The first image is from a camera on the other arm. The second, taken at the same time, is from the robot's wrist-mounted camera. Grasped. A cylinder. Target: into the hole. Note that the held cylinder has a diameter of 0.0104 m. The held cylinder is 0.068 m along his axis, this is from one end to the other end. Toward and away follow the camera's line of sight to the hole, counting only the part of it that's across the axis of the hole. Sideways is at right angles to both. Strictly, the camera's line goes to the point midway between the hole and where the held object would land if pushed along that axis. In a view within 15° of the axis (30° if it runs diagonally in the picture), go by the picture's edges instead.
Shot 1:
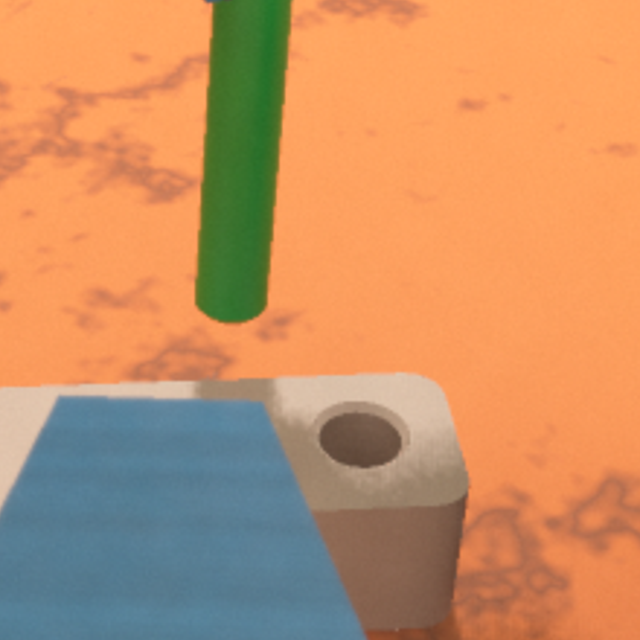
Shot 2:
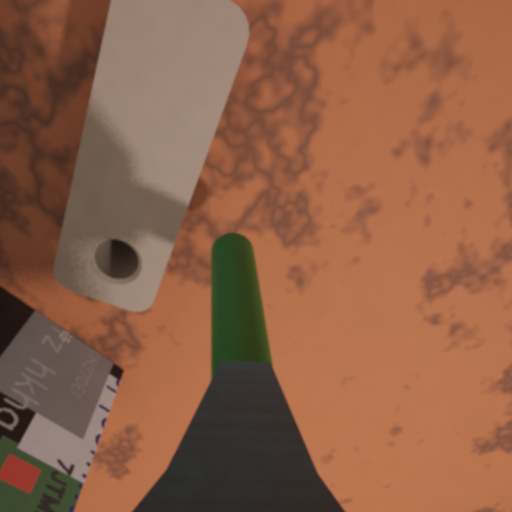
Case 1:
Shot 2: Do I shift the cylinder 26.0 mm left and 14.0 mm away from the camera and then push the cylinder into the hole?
No. Swing the cylinder's tail end 5° left and 3° towards the camera, pivoting on its tip. Then make that move, and push it straight in.
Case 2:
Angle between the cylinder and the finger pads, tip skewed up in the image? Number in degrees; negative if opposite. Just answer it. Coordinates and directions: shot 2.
+5
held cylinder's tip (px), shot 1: (230, 309)
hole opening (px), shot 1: (360, 433)
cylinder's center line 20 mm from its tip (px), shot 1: (239, 186)
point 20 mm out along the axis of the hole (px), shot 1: (372, 314)
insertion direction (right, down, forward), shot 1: [-0.01, 0.81, 0.59]
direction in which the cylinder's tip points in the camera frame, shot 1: [-0.04, 0.86, 0.52]
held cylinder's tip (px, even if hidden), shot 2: (232, 250)
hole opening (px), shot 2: (115, 261)
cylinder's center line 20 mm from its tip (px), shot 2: (235, 295)
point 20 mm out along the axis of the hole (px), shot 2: (92, 301)
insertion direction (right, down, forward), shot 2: [-0.01, -0.54, 0.84]
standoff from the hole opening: 1.7 mm
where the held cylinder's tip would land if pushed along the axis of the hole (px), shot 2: (232, 247)
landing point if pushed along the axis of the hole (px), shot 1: (229, 318)
